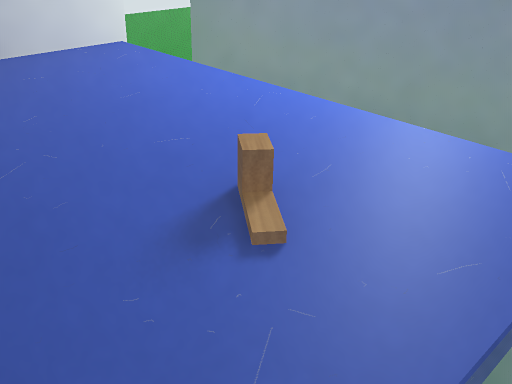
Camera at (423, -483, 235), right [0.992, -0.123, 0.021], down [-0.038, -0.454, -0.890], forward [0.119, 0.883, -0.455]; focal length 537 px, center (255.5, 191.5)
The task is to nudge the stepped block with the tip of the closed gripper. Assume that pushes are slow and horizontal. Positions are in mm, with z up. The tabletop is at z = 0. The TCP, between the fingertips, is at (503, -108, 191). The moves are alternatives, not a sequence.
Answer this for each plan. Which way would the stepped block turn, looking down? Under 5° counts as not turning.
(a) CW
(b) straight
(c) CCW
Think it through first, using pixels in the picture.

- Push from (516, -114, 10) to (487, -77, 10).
Center of mass: (256, 180)
Path: (308, 228) to (266, 208)
Looking along the push, its line passes 16 mm left of the center of mass.
Pushing on the left turns it clockwise.
Answer: a

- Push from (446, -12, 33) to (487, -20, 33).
Center of mass: (256, 180)
Path: (214, 155) to (258, 157)
Looking along the push, its line passes 25 mm left of the center of mass.
Pushing on the left turns it clockwise.
Answer: a
